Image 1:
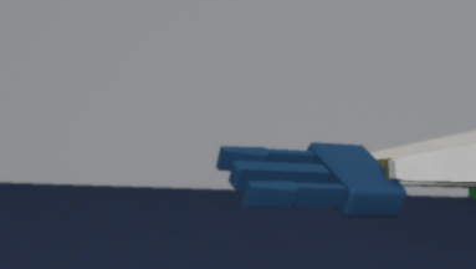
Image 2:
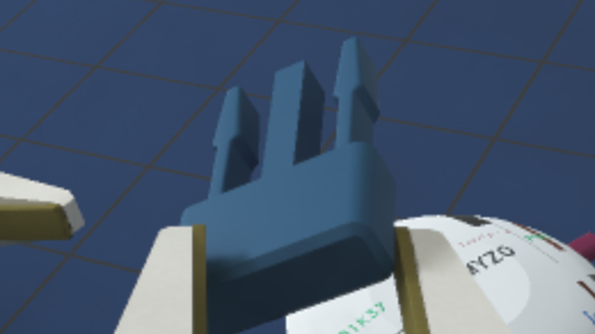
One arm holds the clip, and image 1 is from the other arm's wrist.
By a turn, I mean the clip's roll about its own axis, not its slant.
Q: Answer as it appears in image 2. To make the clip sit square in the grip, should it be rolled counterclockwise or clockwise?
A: Clockwise
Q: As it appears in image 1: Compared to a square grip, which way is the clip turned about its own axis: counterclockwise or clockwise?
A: Clockwise
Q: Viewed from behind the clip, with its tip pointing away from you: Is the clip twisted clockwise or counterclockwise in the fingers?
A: Counterclockwise
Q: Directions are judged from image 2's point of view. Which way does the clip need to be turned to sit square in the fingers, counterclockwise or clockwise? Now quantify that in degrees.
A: Clockwise, 31 degrees
